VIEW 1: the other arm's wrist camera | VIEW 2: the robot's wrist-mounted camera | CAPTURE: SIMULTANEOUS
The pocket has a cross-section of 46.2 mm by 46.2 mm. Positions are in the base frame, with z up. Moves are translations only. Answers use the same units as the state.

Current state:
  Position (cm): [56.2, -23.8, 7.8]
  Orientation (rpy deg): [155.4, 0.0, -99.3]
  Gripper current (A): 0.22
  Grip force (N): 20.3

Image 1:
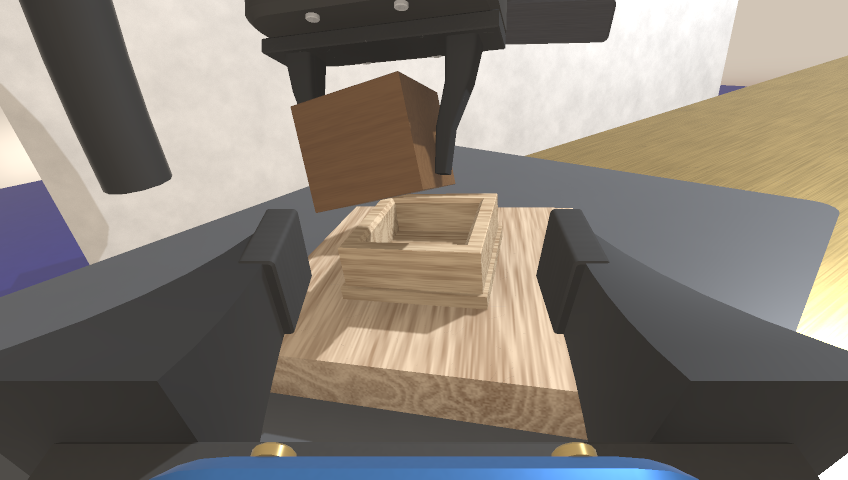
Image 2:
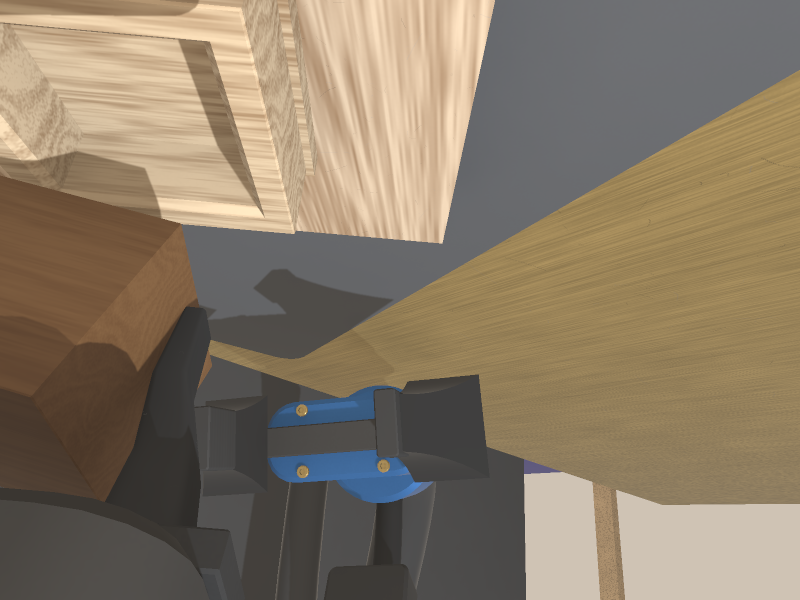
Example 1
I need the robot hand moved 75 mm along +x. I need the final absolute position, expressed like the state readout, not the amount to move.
[63.7, -23.8, 7.8]
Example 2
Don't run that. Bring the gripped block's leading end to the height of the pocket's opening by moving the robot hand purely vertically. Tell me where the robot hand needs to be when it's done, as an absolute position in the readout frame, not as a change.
[56.2, -23.8, 5.8]
